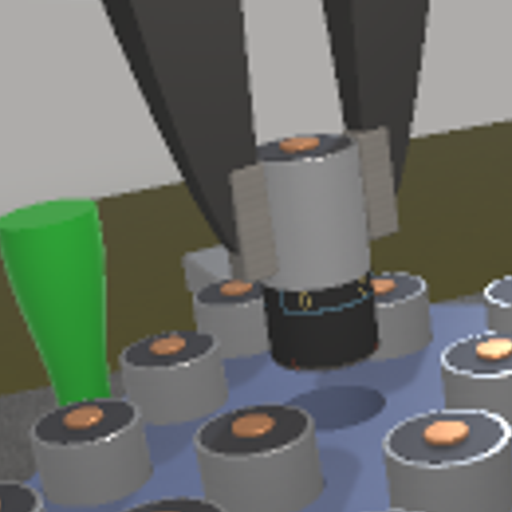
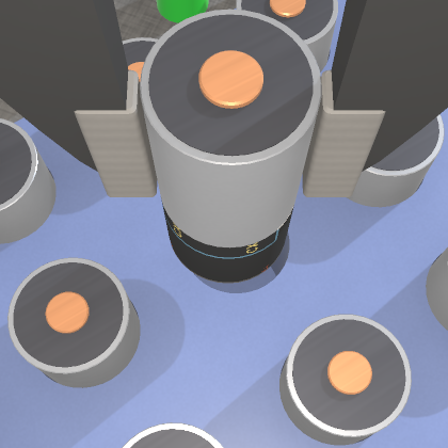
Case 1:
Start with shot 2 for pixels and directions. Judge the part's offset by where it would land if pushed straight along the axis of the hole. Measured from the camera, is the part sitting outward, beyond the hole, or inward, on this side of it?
Inward
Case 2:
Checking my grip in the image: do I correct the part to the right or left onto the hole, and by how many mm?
Right, 2.0 mm
